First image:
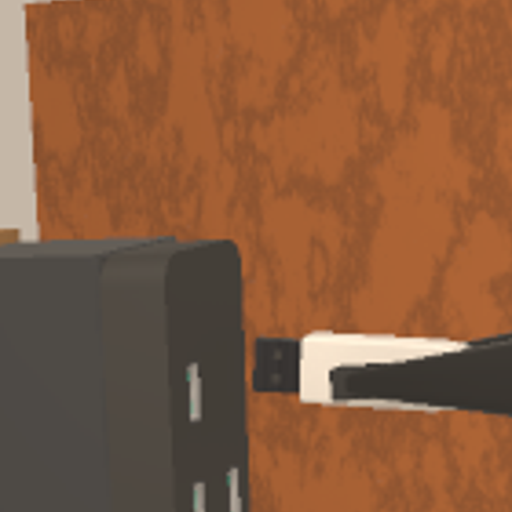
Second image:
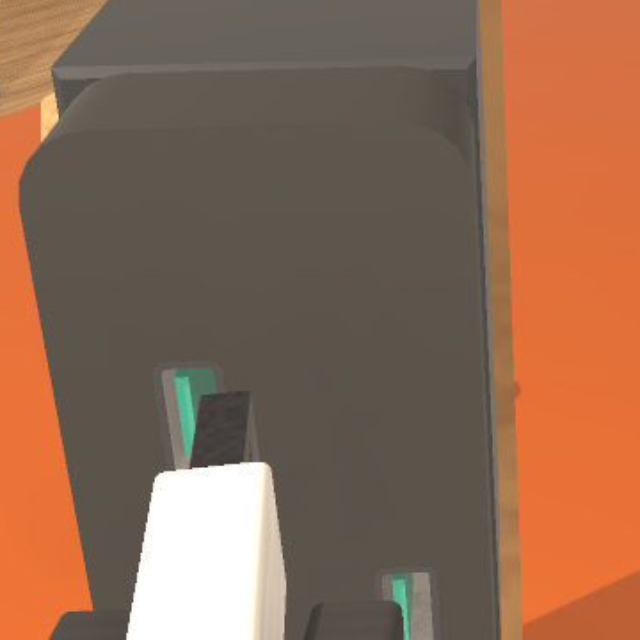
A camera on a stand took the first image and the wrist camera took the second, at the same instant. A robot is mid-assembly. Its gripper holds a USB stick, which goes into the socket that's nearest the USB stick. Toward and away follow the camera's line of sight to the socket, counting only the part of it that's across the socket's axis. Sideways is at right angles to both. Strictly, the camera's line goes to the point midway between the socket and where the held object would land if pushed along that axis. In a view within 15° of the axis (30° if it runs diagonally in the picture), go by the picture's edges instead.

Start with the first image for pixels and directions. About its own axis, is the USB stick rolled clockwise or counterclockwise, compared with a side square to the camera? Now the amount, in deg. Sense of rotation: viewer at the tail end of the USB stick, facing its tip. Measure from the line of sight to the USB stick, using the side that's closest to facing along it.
Hard to tell from this view: probably between 13° clockwise and 19° counterclockwise. A closer look or another angle would help.
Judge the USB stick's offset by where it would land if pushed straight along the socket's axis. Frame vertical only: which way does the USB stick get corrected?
Toward the bottom
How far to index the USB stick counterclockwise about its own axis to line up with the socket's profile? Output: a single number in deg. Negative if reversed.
0
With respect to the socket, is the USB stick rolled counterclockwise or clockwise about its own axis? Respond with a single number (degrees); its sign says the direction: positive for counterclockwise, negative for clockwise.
0
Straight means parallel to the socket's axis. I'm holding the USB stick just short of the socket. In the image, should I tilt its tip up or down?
Down
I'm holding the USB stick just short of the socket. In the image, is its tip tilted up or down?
Up
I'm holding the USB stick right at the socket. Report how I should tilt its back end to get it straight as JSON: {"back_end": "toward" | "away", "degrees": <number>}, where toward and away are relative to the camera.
{"back_end": "toward", "degrees": 5}
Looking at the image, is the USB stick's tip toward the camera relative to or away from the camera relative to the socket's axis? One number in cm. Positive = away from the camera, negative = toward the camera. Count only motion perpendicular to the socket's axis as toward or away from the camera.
0.56
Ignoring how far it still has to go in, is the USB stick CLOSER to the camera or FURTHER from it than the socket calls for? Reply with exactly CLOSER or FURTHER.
FURTHER
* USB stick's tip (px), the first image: [256, 363]
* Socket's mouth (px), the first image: [194, 392]
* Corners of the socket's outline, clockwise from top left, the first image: [188, 366], [197, 363], [200, 418], [190, 421]
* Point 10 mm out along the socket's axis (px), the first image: [234, 392]
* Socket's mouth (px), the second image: [194, 421]
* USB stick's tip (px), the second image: [232, 443]
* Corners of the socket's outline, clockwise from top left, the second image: [160, 369], [213, 366], [227, 470], [176, 474]
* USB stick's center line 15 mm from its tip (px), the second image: [220, 554]
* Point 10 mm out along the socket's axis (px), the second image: [175, 478]
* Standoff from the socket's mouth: 1.29 cm
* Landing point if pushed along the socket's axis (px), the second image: [253, 370]
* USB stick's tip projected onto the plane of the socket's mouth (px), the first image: [204, 364]
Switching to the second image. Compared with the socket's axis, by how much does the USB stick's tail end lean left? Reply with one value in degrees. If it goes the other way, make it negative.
-6
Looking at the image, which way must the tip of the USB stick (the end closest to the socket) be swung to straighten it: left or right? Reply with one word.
right
